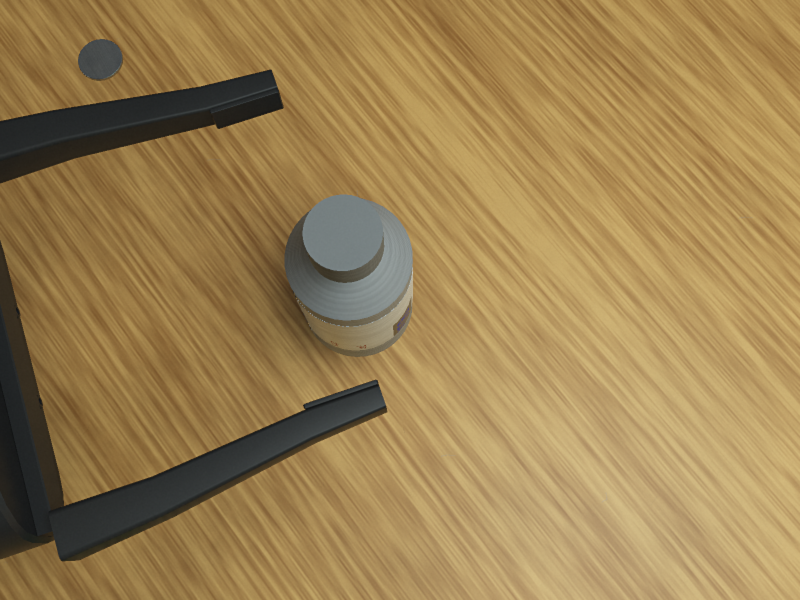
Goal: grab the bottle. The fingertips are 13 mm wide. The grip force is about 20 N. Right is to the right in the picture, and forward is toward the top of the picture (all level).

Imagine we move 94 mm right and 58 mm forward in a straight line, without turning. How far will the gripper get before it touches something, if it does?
About 103 mm
